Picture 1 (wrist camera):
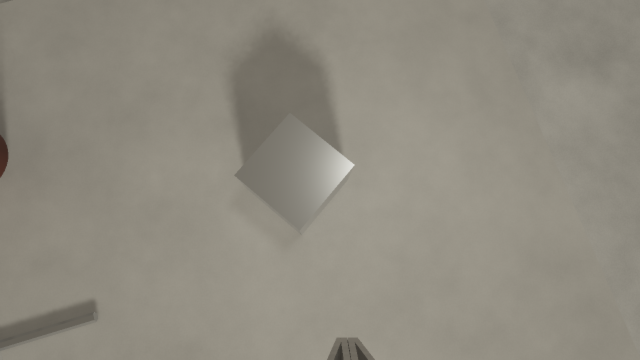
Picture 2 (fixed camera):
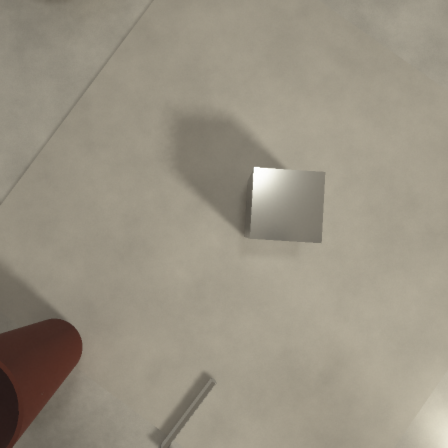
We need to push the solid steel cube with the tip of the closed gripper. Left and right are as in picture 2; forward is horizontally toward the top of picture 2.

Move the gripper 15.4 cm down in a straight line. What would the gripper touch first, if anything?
Nothing
